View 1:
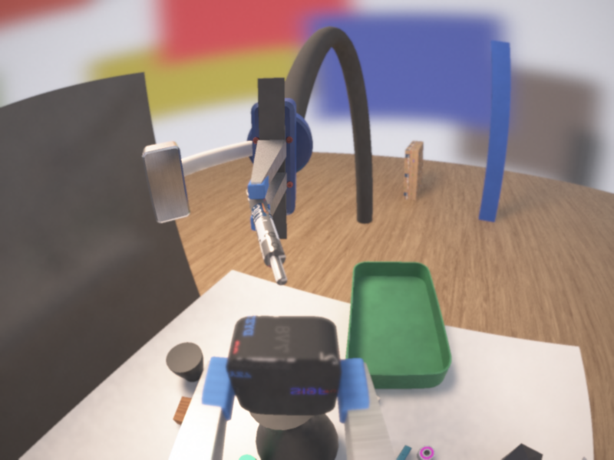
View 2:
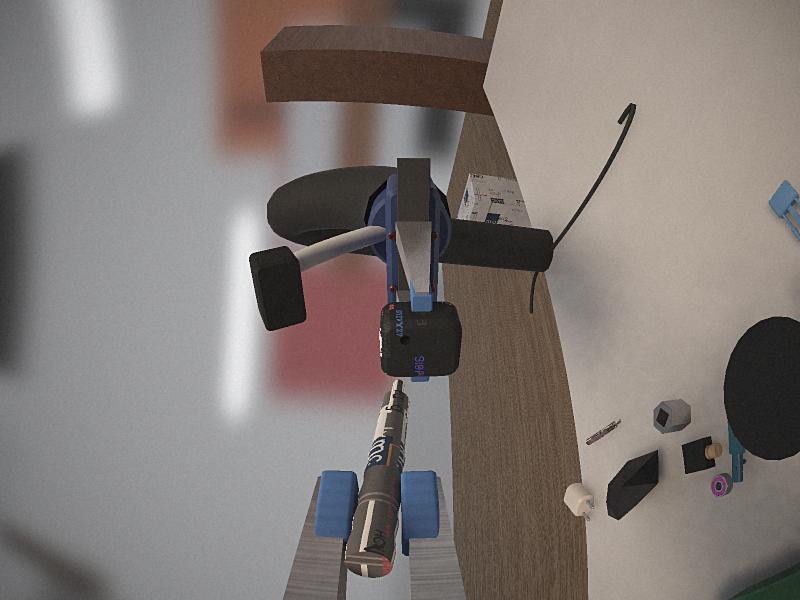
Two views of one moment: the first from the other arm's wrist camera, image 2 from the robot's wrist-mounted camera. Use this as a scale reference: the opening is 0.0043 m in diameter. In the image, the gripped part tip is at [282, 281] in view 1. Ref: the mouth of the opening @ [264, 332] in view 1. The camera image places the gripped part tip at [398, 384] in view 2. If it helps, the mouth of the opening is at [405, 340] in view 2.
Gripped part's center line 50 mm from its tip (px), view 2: [382, 483]
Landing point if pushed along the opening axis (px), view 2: [398, 349]
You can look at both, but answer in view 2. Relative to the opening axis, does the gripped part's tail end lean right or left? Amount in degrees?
Left, 4 degrees
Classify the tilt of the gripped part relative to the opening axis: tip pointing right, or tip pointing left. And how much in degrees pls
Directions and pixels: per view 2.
Right, 4 degrees
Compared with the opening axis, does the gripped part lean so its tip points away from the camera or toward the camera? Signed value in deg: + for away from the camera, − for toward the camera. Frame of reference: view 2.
15
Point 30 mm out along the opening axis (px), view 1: [272, 270]
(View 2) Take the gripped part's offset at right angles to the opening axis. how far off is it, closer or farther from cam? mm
farther, 4 mm
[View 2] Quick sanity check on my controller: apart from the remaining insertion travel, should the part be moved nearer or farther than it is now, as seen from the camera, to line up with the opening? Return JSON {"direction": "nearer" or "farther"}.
{"direction": "nearer"}
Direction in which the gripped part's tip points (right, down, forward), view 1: [0.28, 0.53, -0.80]
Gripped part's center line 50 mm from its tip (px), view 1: [260, 209]
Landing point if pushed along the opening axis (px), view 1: [278, 327]
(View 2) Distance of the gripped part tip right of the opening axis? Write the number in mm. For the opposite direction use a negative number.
-3
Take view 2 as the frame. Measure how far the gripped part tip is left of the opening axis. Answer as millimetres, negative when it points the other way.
3
